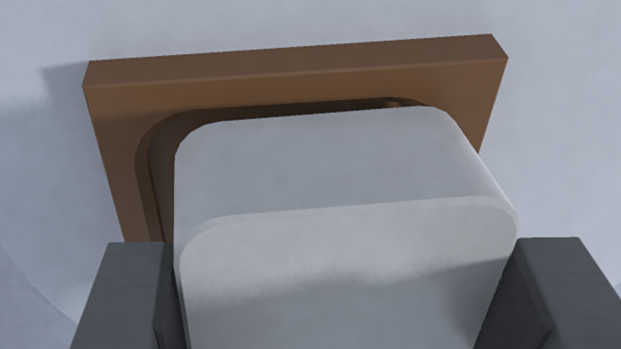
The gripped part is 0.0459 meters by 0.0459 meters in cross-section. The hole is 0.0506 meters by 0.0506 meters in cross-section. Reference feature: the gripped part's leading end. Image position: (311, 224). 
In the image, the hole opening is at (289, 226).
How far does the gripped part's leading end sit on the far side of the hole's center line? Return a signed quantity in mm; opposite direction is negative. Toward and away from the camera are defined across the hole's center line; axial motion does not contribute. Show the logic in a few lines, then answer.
Leading end at (311, 224), hole at (289, 226)
Gap along the axis ≈ 5.1 mm
Pushed straight in, it lands at (308, 205)
Its miss has a component of 17.5 px nearer to the camera
Scale that way ≈ 3.81 px/mm
Offset = 17.5 / 3.81 = 4.6 mm
So: -4.6
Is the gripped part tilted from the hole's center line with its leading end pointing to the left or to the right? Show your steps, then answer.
Leading end at (311, 224)
20 mm back along its center line: (333, 308)
If it were straight, that would be at (326, 313)
The difference has a component of 7.3 px to the right
At about 6.52 px/mm, that's 7.3 / 6.52 = 1.1 mm
Its rear end leans asin(1.1 / 20) = 3° that way, so its leading end points to the left
So: Left
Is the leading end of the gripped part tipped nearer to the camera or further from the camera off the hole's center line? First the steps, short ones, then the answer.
If it were straight, the gripped part would be seen about 45° from end-on
It's seen about 42° from end-on
Its rear end leans 45 - 42 = 3° nearer to the camera, so its leading end points further from the camera
So: Further
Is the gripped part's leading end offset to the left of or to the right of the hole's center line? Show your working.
Leading end at (311, 224), hole at (289, 226)
Gap along the axis ≈ 5.1 mm
Pushed straight in, it lands at (308, 205)
Its miss has a component of 21.6 px to the right
Scale that way ≈ 5.32 px/mm
Offset = 21.6 / 5.32 = 4.1 mm
So: Right
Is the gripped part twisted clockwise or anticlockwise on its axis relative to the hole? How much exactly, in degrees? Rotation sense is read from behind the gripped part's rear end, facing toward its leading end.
Clockwise, 1°
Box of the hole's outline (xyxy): [136, 103, 450, 312]
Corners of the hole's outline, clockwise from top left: (136, 123), (450, 103), (401, 300), (175, 312)
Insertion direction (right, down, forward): [-0.01, -0.72, 0.70]
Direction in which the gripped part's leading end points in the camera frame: [-0.06, -0.68, 0.73]
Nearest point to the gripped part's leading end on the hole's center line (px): (291, 245)
